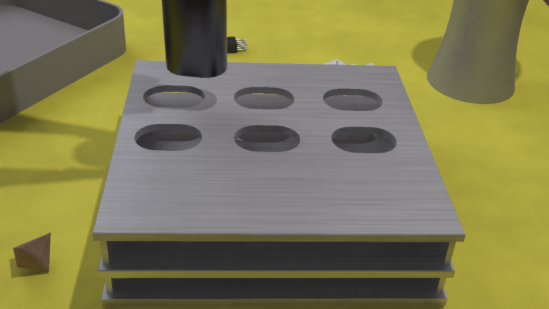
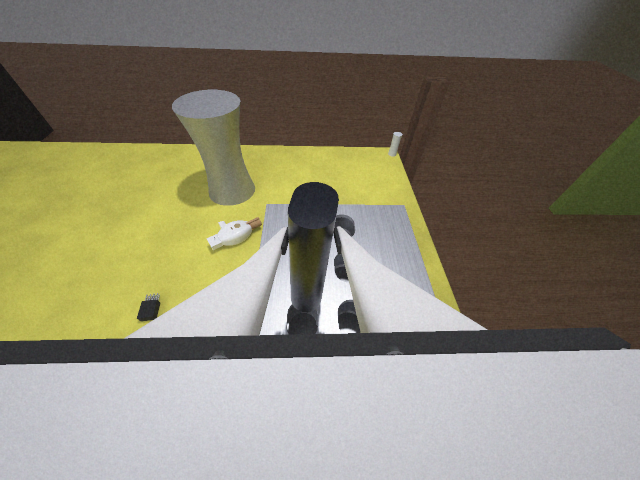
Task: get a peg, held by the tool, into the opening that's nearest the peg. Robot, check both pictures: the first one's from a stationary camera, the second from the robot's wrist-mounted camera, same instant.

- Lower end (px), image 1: [196, 65]
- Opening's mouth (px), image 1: [174, 96]
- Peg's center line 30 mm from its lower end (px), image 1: [195, 17]
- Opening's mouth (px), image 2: [302, 319]
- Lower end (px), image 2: [307, 291]
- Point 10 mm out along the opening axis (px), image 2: [302, 314]
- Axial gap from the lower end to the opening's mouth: 22.8 mm
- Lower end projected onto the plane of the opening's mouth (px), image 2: [307, 304]
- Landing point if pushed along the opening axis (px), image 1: [197, 100]
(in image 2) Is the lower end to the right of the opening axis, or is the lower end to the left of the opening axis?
Right
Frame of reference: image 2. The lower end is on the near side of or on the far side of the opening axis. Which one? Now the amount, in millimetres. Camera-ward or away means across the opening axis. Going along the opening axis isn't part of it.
Far side, 13.8 mm
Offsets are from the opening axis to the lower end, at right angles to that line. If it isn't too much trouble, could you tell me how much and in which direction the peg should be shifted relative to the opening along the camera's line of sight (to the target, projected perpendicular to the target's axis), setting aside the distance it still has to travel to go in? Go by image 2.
13.8 mm toward the camera
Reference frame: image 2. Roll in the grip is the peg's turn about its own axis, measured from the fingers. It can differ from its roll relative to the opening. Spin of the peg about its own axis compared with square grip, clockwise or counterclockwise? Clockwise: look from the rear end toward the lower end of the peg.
Clockwise
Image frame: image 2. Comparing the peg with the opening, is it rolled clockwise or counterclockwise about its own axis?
Clockwise
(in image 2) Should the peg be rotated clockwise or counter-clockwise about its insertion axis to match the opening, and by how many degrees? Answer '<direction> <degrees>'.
counter-clockwise 10
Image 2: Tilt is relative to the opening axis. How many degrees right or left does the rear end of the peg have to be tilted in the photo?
2° left.
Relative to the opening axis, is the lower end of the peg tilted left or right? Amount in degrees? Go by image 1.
Right, 1 degree
